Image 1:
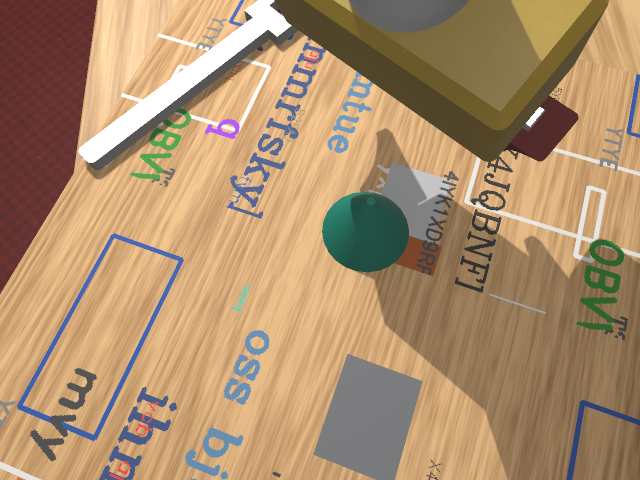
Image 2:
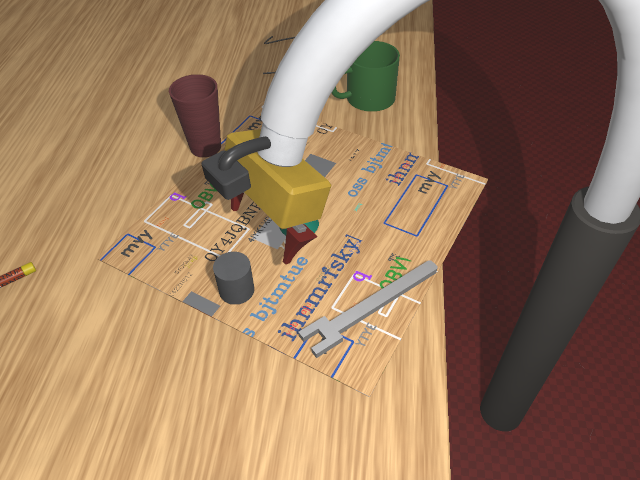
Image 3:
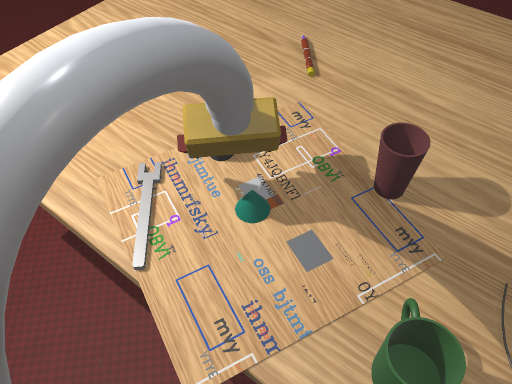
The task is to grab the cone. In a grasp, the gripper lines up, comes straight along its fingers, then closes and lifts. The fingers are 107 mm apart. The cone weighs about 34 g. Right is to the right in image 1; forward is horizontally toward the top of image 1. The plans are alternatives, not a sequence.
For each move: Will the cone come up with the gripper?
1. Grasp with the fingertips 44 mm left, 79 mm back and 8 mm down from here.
No.
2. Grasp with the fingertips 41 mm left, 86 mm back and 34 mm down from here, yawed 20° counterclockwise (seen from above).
No.
